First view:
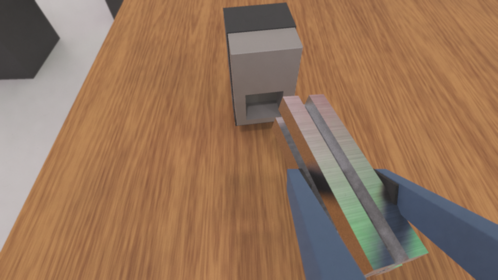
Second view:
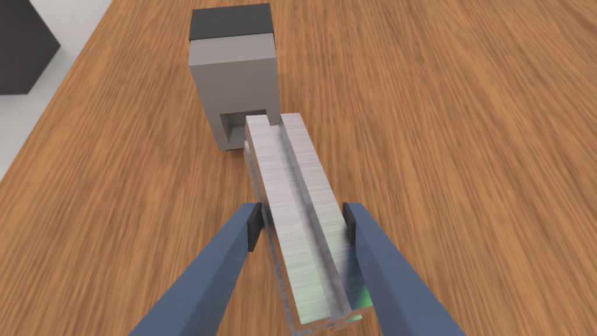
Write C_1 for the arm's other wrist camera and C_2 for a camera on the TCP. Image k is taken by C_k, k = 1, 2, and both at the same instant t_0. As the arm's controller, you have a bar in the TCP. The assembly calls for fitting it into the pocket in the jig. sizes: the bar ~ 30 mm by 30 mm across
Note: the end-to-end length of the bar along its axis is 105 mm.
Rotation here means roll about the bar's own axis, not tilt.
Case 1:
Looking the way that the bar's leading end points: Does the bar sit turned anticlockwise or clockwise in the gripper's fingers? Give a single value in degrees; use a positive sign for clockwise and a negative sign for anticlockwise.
11

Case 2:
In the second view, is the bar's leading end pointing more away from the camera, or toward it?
Away

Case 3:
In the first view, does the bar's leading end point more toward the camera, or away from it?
Away

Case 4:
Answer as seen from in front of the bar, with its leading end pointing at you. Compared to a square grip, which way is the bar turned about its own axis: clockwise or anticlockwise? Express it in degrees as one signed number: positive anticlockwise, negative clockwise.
11

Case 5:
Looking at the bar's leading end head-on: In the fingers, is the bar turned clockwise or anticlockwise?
Anticlockwise

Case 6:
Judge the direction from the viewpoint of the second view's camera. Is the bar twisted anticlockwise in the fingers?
No
